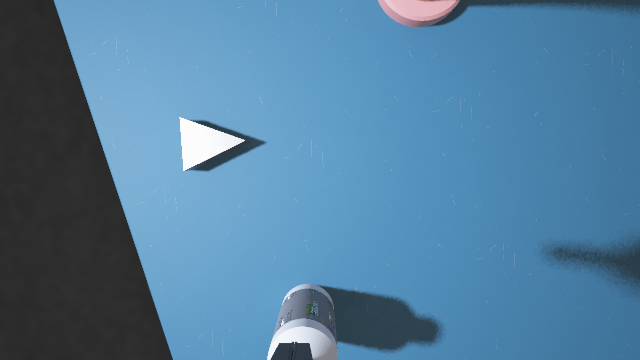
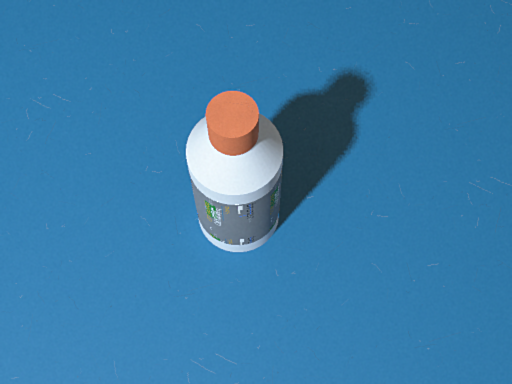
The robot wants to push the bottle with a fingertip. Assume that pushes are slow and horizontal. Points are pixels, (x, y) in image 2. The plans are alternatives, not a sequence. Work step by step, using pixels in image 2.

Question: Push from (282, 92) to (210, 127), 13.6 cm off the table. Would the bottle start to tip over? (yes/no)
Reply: Center of mass: (236, 178)
The push is 13.6 cm up, and the edge of the base is 2.8 cm past the center of mass.
Tipping takes table friction over about 0.2, and most tables have more.
Answer: yes

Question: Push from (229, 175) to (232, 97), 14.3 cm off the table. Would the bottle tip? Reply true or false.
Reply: Center of mass: (236, 178)
The push is 14.3 cm up, and the edge of the base is 2.8 cm past the center of mass.
Tipping takes table friction over about 0.2, and most tables have more.
Answer: true
